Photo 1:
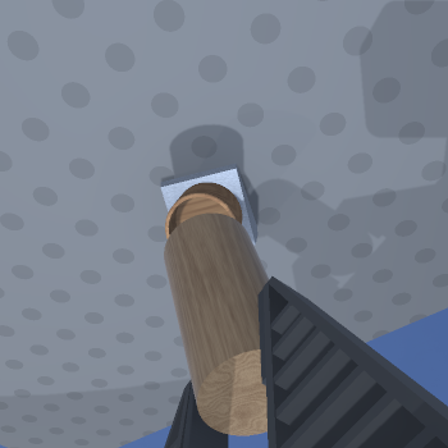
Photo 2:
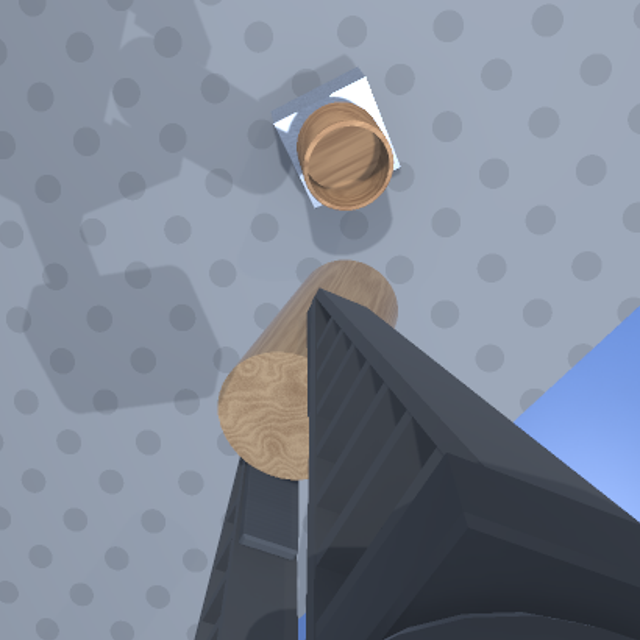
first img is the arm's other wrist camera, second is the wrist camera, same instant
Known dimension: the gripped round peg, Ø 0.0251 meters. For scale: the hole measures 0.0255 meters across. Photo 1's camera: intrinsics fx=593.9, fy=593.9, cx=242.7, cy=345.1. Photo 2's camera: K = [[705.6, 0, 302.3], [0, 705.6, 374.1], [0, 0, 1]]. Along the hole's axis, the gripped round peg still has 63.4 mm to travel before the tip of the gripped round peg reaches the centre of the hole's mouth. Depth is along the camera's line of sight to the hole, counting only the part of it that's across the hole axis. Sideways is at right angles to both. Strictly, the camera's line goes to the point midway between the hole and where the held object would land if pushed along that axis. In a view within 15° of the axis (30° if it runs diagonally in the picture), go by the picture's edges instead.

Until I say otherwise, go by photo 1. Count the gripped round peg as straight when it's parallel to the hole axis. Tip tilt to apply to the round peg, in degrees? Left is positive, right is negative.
-22°

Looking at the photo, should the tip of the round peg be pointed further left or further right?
It should be pointed further right.

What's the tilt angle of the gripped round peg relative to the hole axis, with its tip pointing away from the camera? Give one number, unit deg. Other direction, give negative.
-4

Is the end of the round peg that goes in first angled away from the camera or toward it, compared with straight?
toward

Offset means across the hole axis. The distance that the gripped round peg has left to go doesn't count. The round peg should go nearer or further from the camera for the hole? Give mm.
Further, 15.5 mm.

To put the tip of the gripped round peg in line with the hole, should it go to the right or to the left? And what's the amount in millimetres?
left, 5.6 mm

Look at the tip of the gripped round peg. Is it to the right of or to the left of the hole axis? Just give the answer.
right
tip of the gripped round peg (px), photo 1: [208, 253]
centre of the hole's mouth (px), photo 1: [201, 230]
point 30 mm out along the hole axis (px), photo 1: [187, 253]
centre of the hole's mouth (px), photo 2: [348, 167]
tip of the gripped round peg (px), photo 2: [347, 309]
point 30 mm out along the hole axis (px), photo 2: [365, 205]
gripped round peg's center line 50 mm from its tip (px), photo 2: [296, 399]
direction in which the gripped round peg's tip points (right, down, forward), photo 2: [0.24, -0.41, 0.88]
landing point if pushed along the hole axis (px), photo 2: [316, 209]
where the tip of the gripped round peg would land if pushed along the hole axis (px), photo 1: [232, 202]
